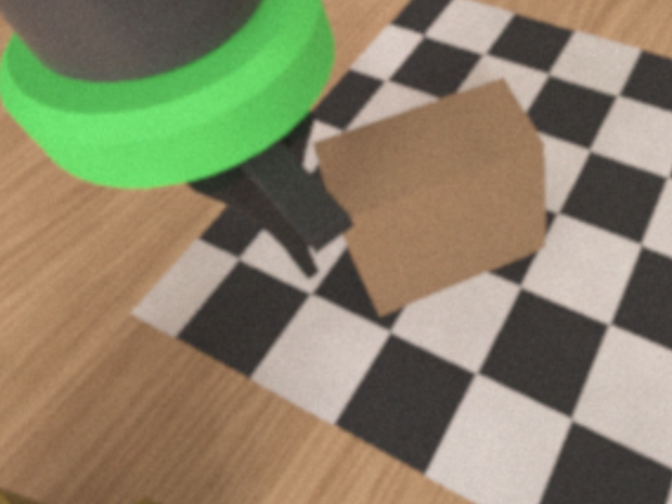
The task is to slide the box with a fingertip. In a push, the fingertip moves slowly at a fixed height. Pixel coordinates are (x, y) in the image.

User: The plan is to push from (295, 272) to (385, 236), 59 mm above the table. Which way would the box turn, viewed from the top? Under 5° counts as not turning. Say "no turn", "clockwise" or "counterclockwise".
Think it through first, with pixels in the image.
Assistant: In the image, it goes mostly right.
The center of mass is at (440, 200). Projected to the push's height, it's at (435, 179).
The push's line passes below the center of mass.
Pushing right, below the center of mass, turns it counterclockwise.
Answer: counterclockwise
